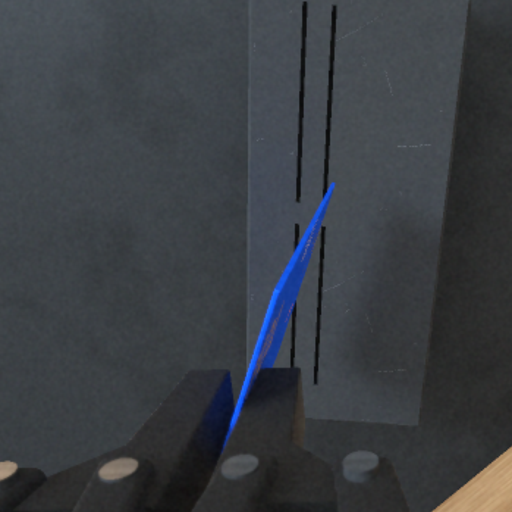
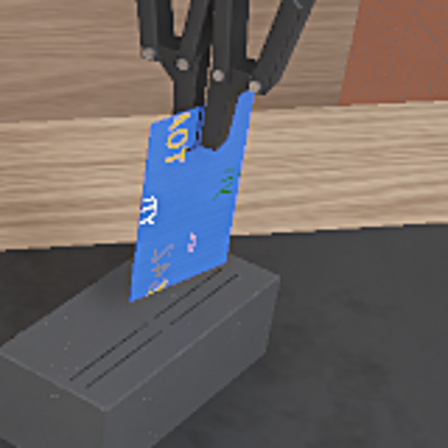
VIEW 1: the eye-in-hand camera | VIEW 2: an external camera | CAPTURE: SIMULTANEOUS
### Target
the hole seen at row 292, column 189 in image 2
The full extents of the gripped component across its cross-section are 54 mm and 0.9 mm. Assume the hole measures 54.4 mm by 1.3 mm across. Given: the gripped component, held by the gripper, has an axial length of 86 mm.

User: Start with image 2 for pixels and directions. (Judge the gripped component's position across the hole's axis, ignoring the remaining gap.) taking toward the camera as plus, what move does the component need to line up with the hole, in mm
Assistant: -18 mm
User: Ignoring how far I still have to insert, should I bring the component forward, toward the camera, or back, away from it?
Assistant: I should bring it back.
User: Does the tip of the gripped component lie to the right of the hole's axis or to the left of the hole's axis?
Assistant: Left
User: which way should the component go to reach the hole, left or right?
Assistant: right
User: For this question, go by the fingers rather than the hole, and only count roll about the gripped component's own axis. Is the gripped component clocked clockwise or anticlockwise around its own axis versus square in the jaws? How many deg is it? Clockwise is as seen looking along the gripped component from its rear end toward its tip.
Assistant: Clockwise, 21.9°
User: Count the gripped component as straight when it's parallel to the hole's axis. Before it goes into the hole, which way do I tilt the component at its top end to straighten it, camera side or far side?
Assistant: Far side
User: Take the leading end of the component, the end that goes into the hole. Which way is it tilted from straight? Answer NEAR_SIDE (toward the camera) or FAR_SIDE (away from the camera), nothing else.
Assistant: FAR_SIDE
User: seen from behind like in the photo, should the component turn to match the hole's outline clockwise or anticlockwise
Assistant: anticlockwise
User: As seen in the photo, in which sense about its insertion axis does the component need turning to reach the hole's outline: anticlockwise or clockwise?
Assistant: anticlockwise
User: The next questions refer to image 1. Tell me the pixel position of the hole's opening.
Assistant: (319, 309)
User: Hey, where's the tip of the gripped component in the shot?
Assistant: (303, 272)
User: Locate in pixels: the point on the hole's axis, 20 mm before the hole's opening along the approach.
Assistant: (311, 337)
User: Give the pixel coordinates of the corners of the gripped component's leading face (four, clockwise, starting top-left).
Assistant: (330, 186), (333, 187), (278, 351), (275, 350)
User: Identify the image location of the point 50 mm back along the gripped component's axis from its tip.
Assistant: (270, 346)
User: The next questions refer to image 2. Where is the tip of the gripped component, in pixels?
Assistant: (178, 281)
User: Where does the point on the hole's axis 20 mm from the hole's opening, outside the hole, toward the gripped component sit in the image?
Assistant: (195, 254)
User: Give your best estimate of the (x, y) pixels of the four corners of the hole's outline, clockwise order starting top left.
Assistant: (155, 316), (220, 268), (222, 269), (157, 317)
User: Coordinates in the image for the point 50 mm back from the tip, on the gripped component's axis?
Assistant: (192, 183)
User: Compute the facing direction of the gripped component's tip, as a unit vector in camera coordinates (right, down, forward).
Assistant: [-0.02, 0.78, 0.63]
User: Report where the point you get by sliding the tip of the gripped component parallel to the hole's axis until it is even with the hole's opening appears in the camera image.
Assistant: (173, 312)
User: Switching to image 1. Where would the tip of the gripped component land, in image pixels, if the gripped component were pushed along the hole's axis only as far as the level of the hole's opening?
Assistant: (310, 253)
